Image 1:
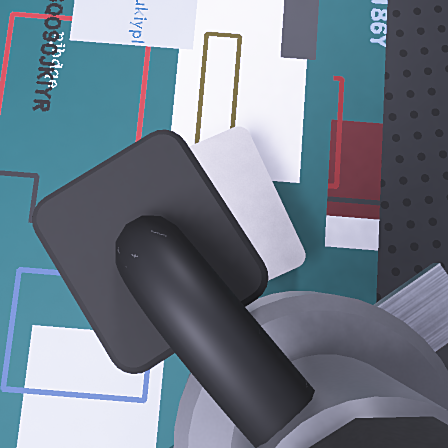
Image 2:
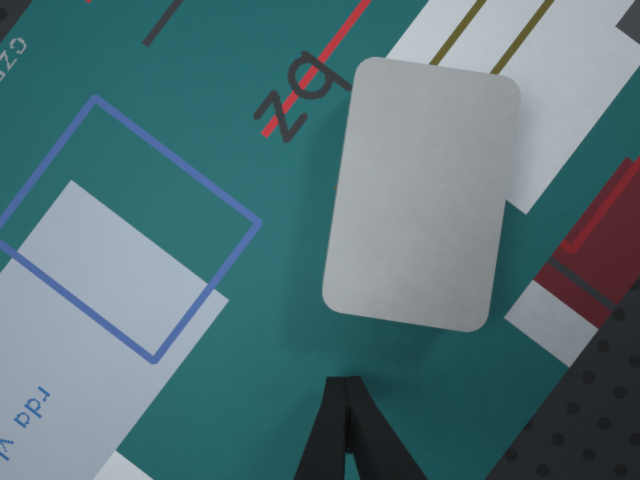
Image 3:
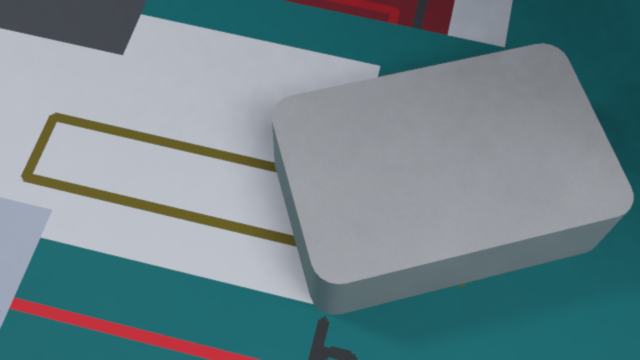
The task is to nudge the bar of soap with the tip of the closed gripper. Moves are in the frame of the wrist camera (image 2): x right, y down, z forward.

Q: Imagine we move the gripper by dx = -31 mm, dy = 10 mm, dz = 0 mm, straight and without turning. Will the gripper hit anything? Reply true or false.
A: false

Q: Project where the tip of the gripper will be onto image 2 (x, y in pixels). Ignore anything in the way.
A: (262, 423)

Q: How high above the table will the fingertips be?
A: 12 mm

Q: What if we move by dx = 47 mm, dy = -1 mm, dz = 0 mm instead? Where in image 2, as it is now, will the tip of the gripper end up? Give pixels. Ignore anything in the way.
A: (466, 392)
